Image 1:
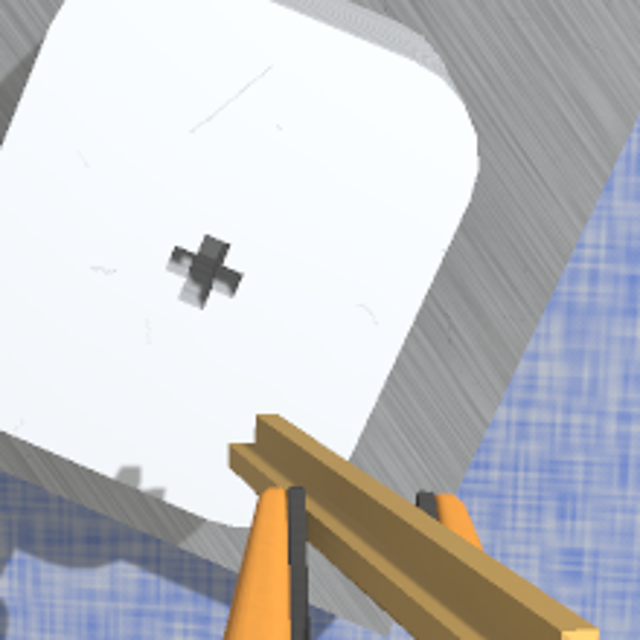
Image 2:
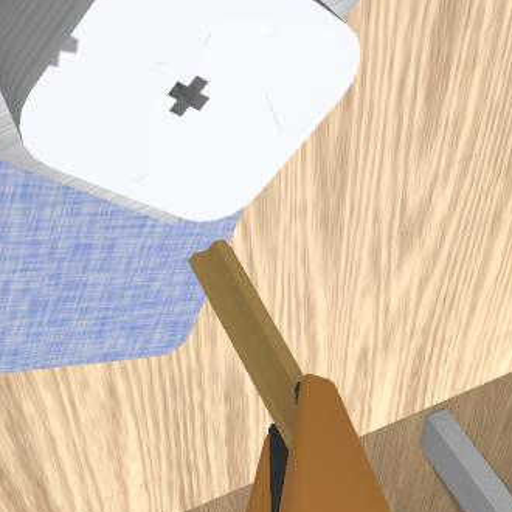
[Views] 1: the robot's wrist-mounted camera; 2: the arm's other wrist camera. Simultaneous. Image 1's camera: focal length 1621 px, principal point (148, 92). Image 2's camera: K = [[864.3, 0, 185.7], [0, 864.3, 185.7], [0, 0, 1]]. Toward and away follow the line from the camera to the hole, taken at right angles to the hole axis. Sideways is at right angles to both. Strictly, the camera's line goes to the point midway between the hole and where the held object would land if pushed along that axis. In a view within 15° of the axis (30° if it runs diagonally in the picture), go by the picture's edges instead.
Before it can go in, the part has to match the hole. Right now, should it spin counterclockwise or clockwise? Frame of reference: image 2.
clockwise
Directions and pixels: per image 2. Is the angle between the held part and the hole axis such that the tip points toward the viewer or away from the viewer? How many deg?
Toward, 19.3 deg
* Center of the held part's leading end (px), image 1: (265, 453)
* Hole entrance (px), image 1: (204, 272)
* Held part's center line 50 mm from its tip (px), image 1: (452, 599)
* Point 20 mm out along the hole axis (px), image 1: (189, 323)
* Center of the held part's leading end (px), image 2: (208, 251)
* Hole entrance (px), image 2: (188, 96)
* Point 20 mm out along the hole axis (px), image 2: (233, 159)
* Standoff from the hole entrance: 34 mm
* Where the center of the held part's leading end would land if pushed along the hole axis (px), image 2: (136, 132)
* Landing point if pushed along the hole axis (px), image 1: (276, 343)
